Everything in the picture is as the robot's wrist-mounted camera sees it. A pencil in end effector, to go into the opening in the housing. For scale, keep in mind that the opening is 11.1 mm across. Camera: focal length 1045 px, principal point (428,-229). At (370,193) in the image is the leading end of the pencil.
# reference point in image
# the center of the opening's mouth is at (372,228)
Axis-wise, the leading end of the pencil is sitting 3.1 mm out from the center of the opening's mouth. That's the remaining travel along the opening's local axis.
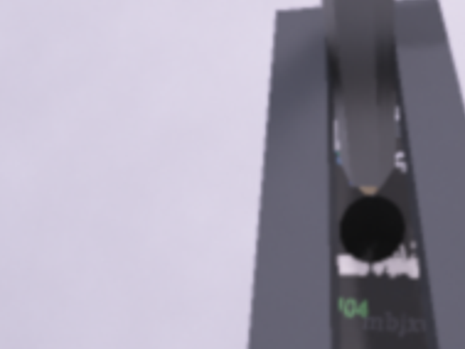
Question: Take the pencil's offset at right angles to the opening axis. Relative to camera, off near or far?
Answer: Far
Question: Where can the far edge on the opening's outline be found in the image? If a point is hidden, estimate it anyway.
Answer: (369,195)
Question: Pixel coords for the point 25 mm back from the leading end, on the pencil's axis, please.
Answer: (366,132)
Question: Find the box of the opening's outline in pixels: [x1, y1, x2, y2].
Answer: [338, 195, 405, 263]
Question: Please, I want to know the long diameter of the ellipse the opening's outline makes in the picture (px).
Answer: 69 px
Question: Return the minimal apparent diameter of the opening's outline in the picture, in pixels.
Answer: 66 px
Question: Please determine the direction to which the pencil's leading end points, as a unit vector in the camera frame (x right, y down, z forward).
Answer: [-0.02, 0.67, 0.74]
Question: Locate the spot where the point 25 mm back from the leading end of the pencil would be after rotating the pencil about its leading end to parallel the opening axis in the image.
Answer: (365,132)
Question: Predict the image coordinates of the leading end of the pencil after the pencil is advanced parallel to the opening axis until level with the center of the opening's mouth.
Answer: (370,200)
